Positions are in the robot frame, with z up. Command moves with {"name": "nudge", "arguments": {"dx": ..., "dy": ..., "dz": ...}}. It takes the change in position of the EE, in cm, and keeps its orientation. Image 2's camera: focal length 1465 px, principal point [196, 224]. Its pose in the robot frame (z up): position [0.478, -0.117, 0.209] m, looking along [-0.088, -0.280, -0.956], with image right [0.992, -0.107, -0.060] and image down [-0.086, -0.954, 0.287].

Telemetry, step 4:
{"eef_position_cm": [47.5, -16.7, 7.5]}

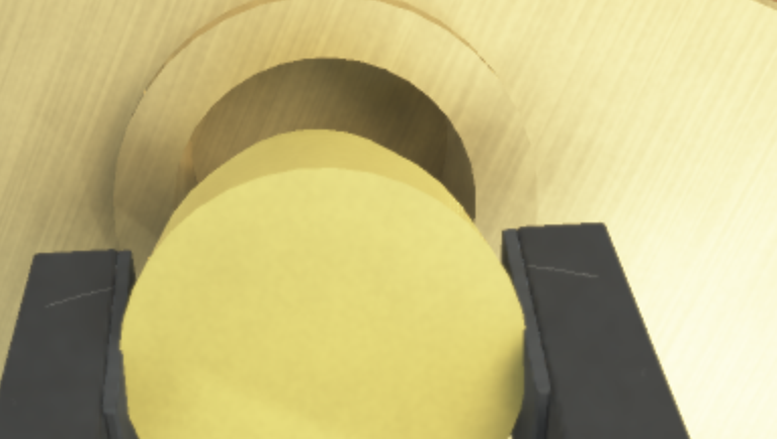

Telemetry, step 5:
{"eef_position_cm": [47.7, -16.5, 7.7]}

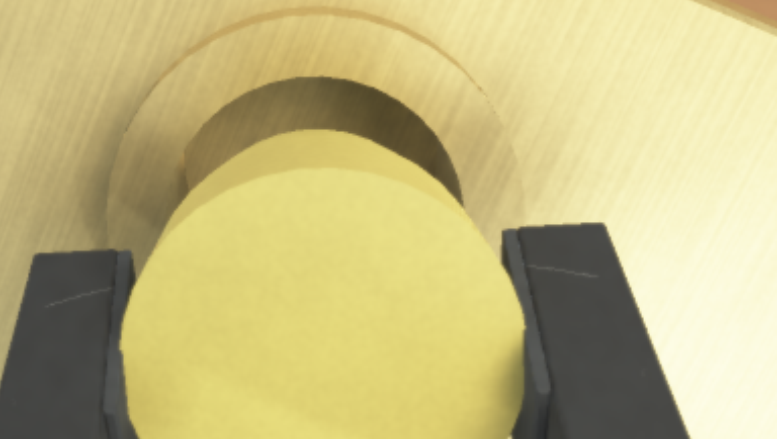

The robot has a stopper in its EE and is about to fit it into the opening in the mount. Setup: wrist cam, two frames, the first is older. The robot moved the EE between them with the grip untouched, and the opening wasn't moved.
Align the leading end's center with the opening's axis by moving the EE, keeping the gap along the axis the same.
{"name": "nudge", "arguments": {"dx": 0.0, "dy": 0.0, "dz": 0.0}}

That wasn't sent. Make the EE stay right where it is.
{"name": "nudge", "arguments": {"dx": 0.0, "dy": 0.0, "dz": 0.0}}

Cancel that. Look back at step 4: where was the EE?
[47.5, -16.7, 7.5]
